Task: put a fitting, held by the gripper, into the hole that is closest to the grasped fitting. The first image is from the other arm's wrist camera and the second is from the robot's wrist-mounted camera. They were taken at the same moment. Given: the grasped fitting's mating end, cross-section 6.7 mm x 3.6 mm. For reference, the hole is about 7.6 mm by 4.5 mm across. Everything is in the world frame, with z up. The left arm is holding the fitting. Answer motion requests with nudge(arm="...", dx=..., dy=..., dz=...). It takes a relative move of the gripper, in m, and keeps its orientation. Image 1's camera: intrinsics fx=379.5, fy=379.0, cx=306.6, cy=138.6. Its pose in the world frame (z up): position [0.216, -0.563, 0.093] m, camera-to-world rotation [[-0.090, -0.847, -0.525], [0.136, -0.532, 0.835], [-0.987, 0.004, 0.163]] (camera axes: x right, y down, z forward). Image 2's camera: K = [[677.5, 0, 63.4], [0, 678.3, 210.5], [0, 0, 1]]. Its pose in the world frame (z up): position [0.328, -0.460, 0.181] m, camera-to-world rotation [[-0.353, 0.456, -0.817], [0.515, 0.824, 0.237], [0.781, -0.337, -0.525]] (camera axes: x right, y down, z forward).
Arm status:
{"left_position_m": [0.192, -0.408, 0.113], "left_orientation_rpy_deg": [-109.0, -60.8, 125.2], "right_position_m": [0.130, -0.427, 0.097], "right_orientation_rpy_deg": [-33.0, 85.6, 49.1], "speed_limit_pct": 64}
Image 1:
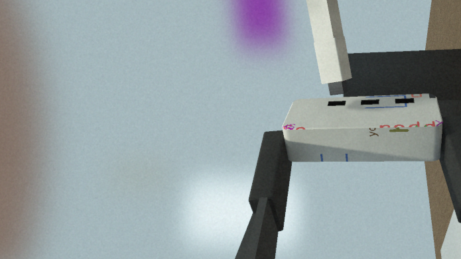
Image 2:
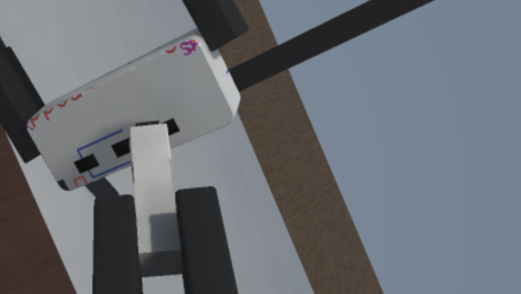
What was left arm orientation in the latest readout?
[-109.0, -60.8, 125.2]
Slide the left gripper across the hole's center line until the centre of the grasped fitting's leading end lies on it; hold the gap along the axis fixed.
nudge(arm="left", dx=0.000, dy=0.004, dz=0.002)
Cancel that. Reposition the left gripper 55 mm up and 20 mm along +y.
nudge(arm="left", dx=0.000, dy=0.020, dz=0.055)
